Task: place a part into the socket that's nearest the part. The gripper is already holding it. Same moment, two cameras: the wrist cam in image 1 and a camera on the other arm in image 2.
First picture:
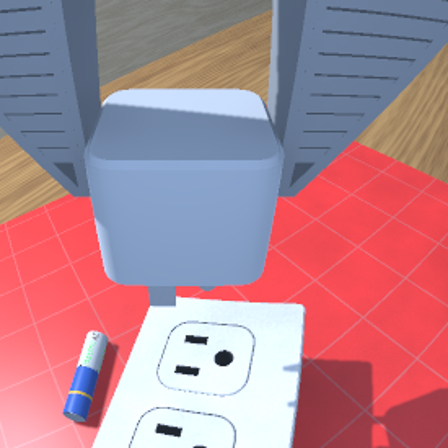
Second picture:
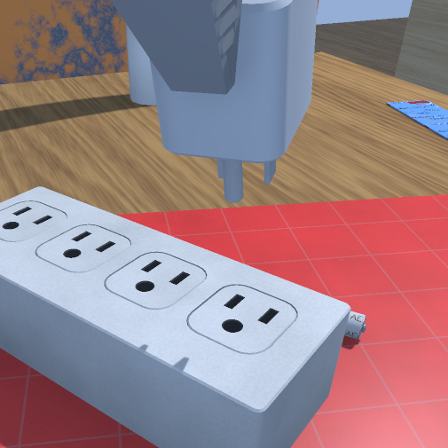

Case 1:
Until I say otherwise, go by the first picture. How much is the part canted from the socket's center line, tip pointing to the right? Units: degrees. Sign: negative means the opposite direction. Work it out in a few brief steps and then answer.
Tip at [184, 285]
30 mm back along its center line: [184, 194]
If it were straight, that would be at [158, 192]
The difference has a component of 23.8 px to the right
At about 4.77 px/mm, that's 23.8 / 4.77 = 5.0 mm
Its tail end leans asin(5.0 / 30) = 10° that way, so its tip points to the left
So: -10

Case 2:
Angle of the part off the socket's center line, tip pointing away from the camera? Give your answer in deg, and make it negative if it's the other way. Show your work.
If it were straight, the part would be seen about 42° from end-on
It's seen about 38° from end-on
Its tail end leans 42 - 38 = 4° nearer to the camera, so its tip points further from the camera
So: +4

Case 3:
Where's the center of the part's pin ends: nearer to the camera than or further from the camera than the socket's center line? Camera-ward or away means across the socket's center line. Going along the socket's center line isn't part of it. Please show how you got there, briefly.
The first picture: tip at [184, 285], socket at [206, 356]
The second picture: tip at [241, 186], socket at [242, 316]
Let g be the gap along the axis, d the offset away from the first picture's camera, and s the offset to the right in the first picture
s ≈ -0.6 mm
In the first picture it looks 19.3 mm out along the axis: 0.52 g + 0.85 d = 19.3
In the second picture it looks 34.2 mm out along the axis: 0.79 g - 0.03 d - 0.61 s = 34.2
Solving: g = 42.7 mm, d = -3.4 mm
So: nearer

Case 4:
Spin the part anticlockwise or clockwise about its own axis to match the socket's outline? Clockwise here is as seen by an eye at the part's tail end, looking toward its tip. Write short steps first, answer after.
Across its tip, its midline runs from [152, 284] to [216, 284]
Matched to the socket, that would run from [153, 278] to [215, 291]
So it's rolled about 15° anticlockwise
So: clockwise
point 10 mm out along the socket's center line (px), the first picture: [202, 341]
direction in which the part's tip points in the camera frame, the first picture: [0.00, 0.85, 0.52]
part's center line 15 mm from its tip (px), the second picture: [239, 132]
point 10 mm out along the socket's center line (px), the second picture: [245, 290]
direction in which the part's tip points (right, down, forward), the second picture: [0.11, 0.67, 0.73]
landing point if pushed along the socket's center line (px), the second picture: [231, 314]
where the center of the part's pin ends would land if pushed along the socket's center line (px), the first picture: [207, 365]

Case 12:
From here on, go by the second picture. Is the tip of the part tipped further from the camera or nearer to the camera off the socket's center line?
further

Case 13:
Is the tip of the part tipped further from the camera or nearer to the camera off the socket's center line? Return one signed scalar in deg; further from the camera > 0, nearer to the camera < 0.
+9
